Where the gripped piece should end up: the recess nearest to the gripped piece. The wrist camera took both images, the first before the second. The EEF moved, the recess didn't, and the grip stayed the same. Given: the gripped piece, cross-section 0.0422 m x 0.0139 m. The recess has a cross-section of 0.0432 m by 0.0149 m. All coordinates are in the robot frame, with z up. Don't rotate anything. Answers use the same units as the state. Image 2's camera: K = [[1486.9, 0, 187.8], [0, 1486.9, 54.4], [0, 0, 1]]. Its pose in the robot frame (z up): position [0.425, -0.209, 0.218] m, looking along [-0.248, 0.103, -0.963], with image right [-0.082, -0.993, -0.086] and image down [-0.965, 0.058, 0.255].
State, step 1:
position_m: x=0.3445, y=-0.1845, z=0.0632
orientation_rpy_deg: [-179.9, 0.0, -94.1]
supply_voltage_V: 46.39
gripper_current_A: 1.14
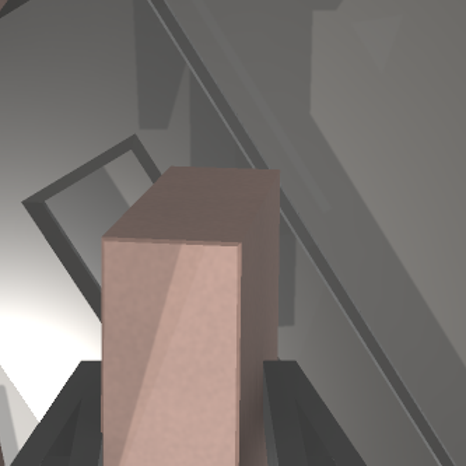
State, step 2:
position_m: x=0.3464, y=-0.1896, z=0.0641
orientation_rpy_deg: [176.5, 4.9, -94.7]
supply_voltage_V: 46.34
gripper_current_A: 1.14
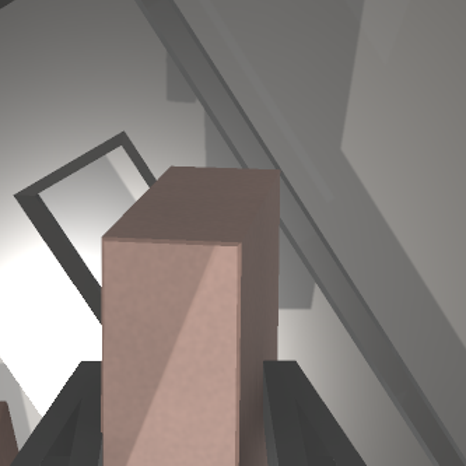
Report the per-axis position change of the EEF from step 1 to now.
x=0.0019, y=-0.0051, z=0.0009
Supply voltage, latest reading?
46.34 V
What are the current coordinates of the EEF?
x=0.3464, y=-0.1896, z=0.0641
